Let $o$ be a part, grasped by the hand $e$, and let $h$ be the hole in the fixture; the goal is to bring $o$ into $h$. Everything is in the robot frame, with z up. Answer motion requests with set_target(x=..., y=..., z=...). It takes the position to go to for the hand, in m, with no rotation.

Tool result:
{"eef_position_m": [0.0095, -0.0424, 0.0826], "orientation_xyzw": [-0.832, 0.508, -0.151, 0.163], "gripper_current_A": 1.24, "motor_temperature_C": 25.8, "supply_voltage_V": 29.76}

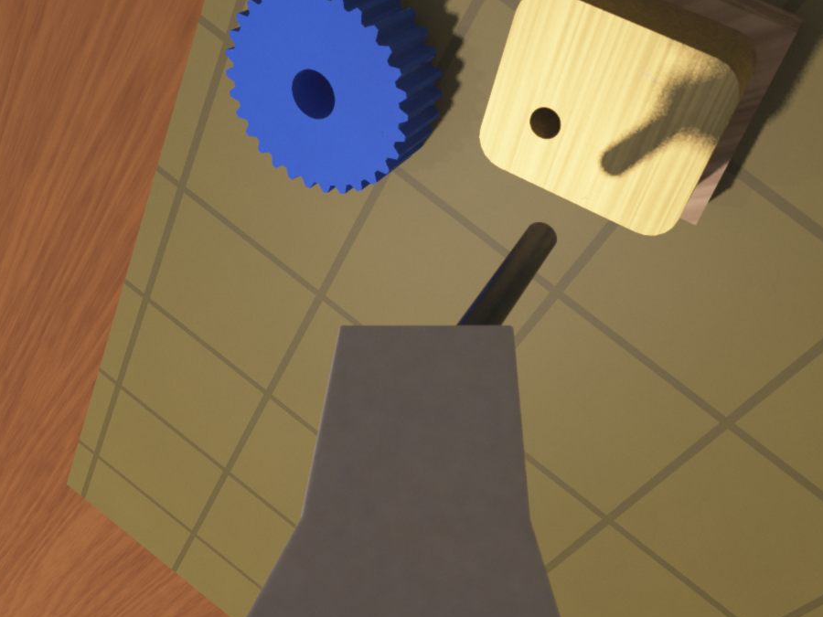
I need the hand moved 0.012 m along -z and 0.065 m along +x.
set_target(x=0.0745, y=-0.0424, z=0.0706)
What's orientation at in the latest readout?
[-0.832, 0.508, -0.151, 0.163]
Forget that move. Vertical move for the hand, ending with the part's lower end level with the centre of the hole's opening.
set_target(x=0.0095, y=-0.0424, z=0.0668)
